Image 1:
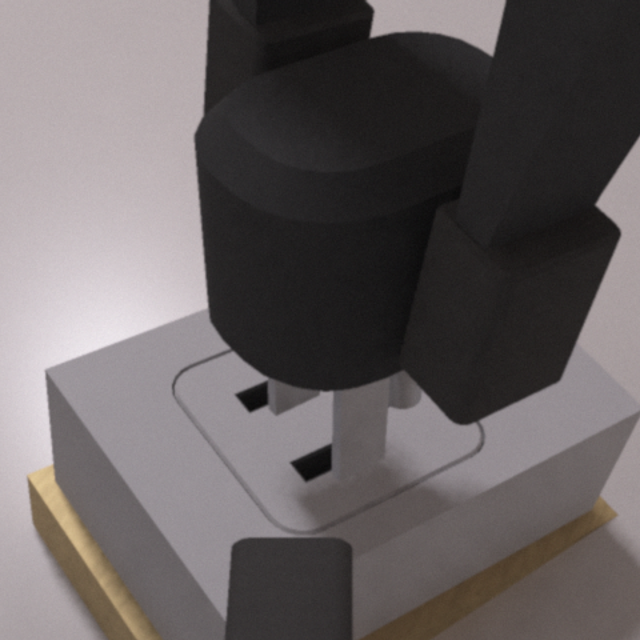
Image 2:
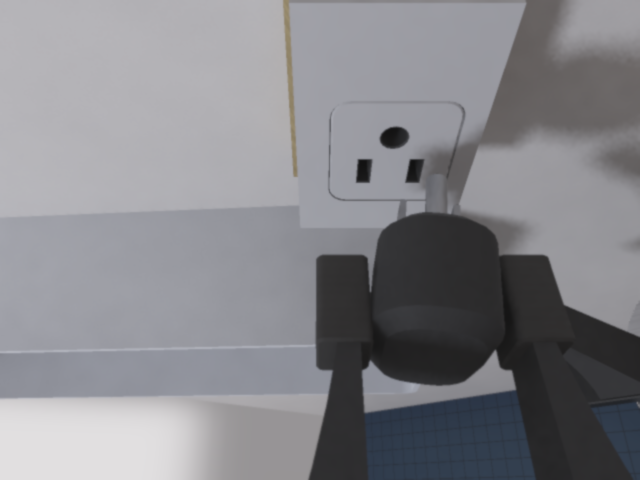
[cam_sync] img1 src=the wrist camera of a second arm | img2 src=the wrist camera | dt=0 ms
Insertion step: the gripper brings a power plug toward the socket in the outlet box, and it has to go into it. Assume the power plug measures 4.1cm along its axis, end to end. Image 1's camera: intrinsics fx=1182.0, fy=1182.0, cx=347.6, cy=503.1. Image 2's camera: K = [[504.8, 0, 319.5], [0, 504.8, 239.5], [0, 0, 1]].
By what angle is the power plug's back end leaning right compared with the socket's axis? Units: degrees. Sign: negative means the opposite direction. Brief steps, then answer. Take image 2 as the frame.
Tip at [431, 195]
30 mm back along its center line: [430, 309]
If it were straight, that would be at [451, 307]
The difference has a component of 21.6 px left
At about 5.06 px/mm, that's 21.6 / 5.06 = 4.3 mm
Its back end leans asin(4.3 / 30) = 8° that way, so its tip points right
=> -8
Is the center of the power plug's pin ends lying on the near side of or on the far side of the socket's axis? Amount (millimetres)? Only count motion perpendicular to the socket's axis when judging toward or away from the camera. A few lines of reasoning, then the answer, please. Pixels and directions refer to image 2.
Image 2: tip at [431, 195], socket at [391, 156]
Image 1: tip at [361, 418], socket at [329, 410]
Let g be the gap along the axis, d the offset away from image 2's camera, and s the offset to the right in image 2
s ≈ 8.0 mm
In image 2 it looks 10.5 mm out along the axis: 0.7 g + 0.72 d - 0.03 s = 10.5
In image 1 it looks -0.1 mm out along the axis: 0.67 g - 0.63 d - 0.4 s = -0.1
Solving: g = 9.7 mm, d = 5.4 mm
=> Far side, 5.4 mm
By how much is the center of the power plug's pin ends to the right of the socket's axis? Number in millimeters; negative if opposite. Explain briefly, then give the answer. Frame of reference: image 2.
Tip at [431, 195], socket at [391, 156]
Gap along the axis ≈ 9.7 mm
Pushed straight in, it lands at [426, 166]
Its miss has a component of 33.2 px right
Scale that way ≈ 4.15 px/mm
Offset = 33.2 / 4.15 = 8.0 mm
=> +8.0
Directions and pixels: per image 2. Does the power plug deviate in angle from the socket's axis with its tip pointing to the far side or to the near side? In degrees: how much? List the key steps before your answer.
Tip at [431, 195]
30 mm back along its center line: [430, 309]
If it were straight, that would be at [451, 307]
The difference has a component of 1.0 px to the far side
At about 2.38 px/mm, that's 1.0 / 2.38 = 0.4 mm
Its back end leans asin(0.4 / 30) = 1° that way, so its tip points to the near side
=> Near side, 1 deg
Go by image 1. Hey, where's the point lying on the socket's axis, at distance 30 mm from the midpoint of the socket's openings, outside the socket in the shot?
[365, 228]
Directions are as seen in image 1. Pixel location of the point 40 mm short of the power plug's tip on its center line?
[375, 105]
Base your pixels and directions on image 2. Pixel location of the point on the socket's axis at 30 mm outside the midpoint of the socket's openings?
[403, 257]
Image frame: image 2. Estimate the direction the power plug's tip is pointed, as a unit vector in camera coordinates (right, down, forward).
[0.13, -0.82, 0.56]
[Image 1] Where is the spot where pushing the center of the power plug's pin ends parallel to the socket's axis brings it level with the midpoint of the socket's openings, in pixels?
[349, 469]
